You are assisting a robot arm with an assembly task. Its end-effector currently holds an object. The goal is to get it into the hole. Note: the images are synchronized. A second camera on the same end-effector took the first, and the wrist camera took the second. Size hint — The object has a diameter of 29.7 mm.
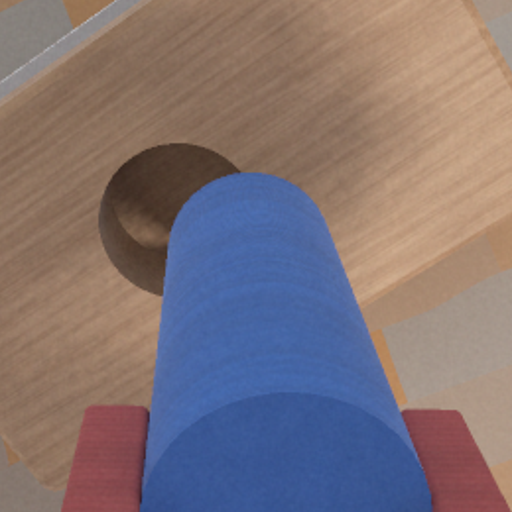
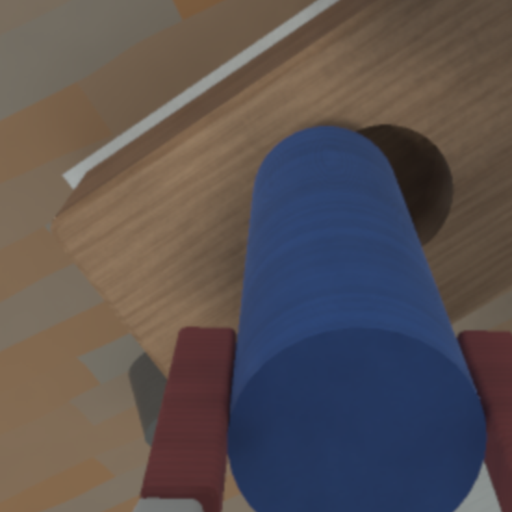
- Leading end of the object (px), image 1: (249, 252)
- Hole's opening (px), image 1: (178, 222)
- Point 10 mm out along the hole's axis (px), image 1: (177, 237)
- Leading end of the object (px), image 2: (324, 197)
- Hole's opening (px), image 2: (383, 193)
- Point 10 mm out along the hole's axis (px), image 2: (387, 208)
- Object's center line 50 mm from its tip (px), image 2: (336, 290)
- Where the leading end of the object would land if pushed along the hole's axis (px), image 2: (322, 182)
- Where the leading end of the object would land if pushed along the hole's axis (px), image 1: (247, 236)

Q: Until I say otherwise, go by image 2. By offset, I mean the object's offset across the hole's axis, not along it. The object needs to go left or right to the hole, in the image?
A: Right

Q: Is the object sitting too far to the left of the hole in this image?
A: Yes

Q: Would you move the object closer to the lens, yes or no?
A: No

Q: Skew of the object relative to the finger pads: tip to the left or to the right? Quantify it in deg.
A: 0°

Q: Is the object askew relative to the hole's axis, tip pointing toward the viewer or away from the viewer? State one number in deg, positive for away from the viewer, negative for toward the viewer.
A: 0
